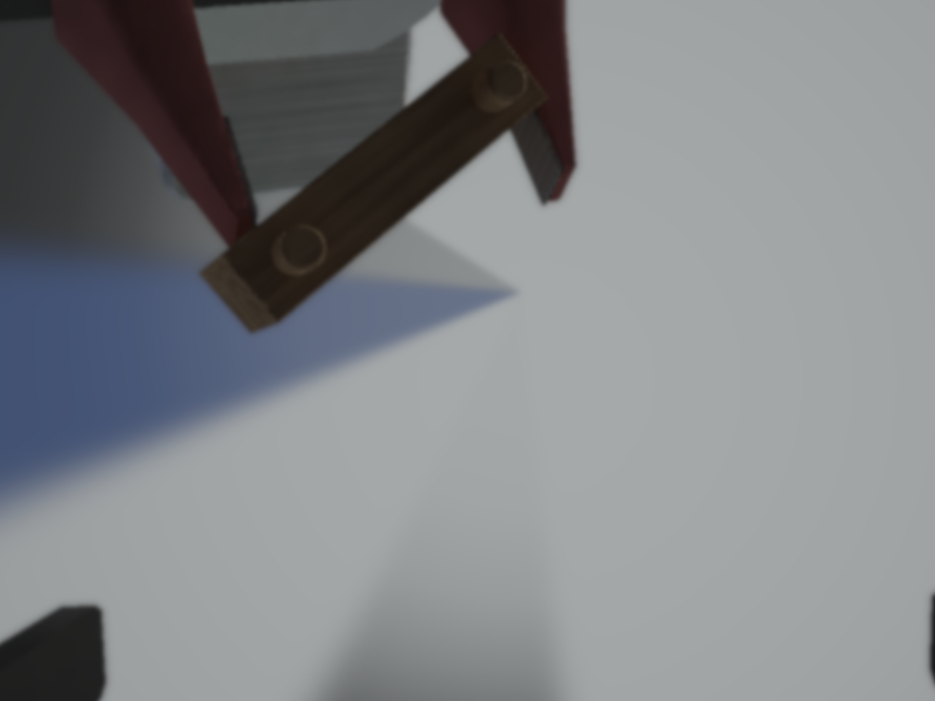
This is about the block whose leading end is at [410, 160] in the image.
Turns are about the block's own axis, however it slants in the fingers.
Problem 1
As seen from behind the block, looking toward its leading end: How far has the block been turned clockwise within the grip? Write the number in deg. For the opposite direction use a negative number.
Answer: +30
